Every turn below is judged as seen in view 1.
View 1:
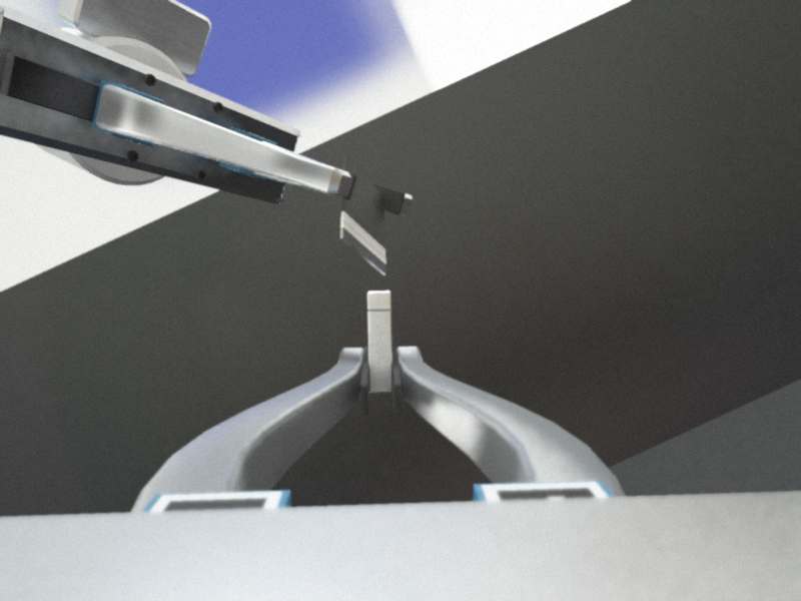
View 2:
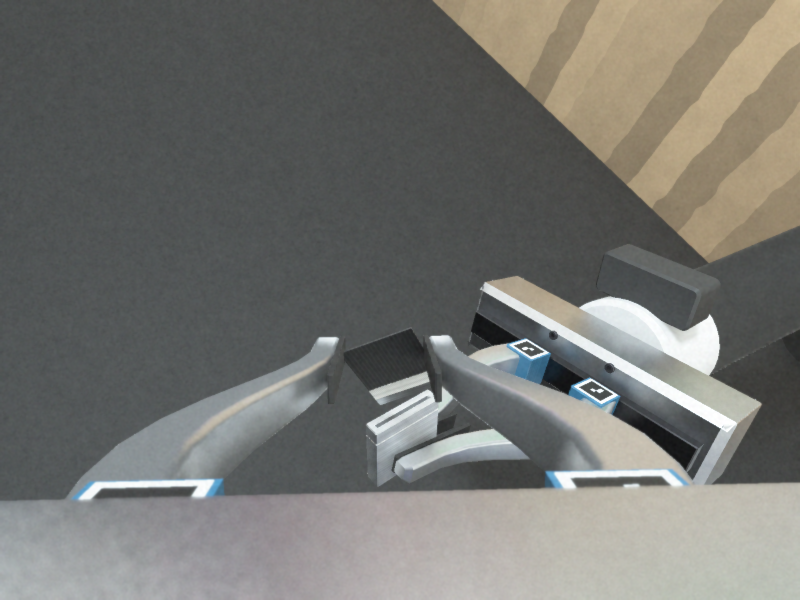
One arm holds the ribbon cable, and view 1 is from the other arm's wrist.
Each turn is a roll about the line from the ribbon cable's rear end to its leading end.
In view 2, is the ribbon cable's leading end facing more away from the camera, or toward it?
away
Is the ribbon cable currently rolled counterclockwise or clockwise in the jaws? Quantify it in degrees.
7° clockwise
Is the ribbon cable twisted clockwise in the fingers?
yes
